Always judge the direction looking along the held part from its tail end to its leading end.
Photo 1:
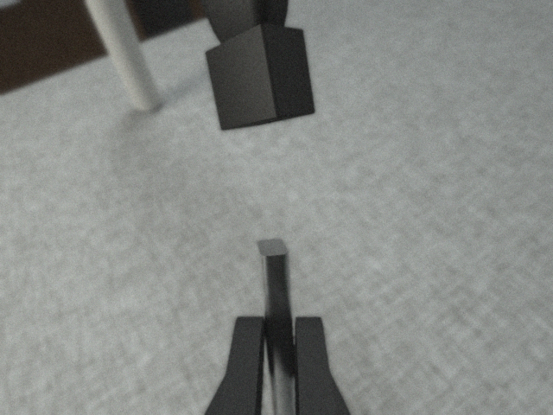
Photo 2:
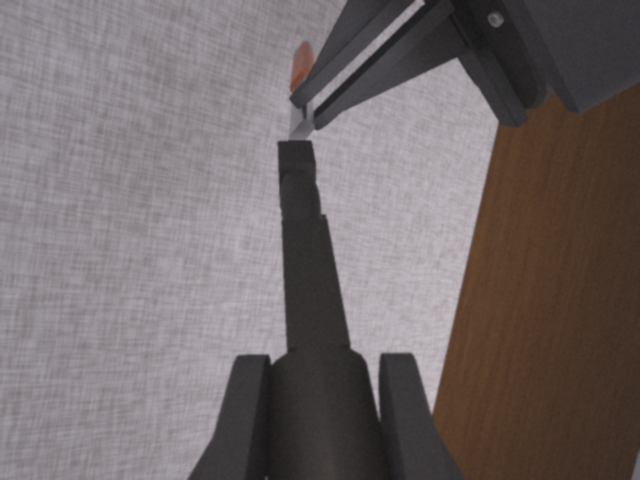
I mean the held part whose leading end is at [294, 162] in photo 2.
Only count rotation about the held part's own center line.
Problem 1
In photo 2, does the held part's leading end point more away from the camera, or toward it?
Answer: Away

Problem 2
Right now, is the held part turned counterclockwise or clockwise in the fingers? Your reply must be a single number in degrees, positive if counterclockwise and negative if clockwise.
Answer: -3
